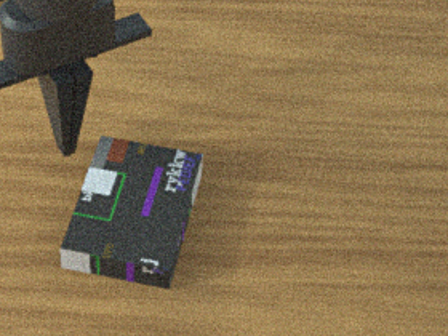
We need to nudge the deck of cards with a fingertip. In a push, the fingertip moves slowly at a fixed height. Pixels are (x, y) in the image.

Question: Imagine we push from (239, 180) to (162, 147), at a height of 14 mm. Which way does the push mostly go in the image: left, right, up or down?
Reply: left

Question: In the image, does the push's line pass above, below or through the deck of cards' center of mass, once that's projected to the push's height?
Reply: Above it

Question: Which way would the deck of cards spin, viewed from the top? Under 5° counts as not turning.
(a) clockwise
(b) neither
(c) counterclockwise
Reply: c
